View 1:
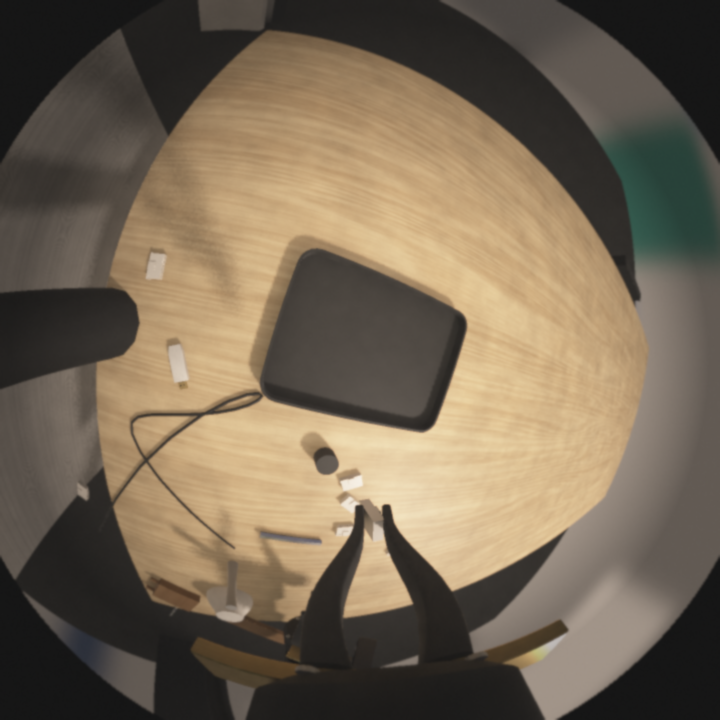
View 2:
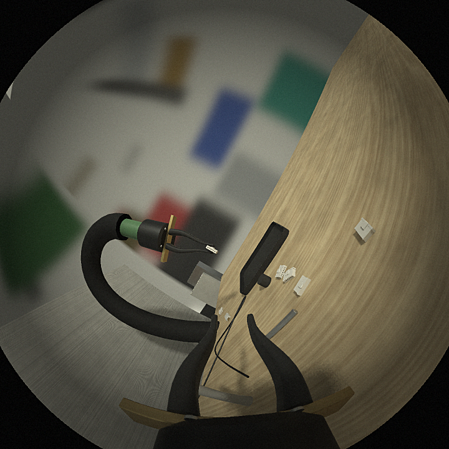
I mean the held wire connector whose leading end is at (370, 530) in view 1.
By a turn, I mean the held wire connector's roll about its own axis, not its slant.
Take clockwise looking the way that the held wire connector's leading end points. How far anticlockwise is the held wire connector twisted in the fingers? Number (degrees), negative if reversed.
18
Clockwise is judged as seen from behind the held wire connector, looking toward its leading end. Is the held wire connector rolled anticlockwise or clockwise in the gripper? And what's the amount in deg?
Anticlockwise, 18 deg
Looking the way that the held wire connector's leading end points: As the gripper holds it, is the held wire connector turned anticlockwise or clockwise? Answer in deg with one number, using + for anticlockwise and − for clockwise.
18
